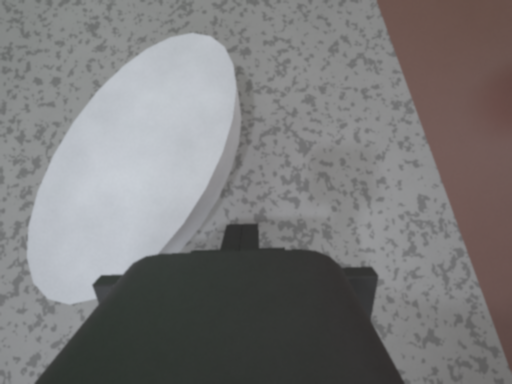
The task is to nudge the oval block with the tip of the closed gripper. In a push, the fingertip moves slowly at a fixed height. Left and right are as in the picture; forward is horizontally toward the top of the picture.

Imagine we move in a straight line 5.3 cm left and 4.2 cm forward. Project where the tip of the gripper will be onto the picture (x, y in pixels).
[156, 165]

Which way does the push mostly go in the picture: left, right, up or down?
left

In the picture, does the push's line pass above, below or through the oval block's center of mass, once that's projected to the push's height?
Through it

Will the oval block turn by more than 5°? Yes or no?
No
